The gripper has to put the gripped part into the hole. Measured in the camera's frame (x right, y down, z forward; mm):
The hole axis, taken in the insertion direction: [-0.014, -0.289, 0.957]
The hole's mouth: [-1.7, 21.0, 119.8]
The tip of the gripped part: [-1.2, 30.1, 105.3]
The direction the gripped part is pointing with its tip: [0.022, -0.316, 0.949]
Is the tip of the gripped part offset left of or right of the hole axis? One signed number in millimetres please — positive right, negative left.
0
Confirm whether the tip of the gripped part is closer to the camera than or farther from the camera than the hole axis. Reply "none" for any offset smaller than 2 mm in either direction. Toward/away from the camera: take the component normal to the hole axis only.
Farther
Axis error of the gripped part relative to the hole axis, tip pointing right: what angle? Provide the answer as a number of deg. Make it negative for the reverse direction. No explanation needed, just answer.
2.0
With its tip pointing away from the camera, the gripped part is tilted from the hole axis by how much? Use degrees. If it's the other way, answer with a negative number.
-1.6
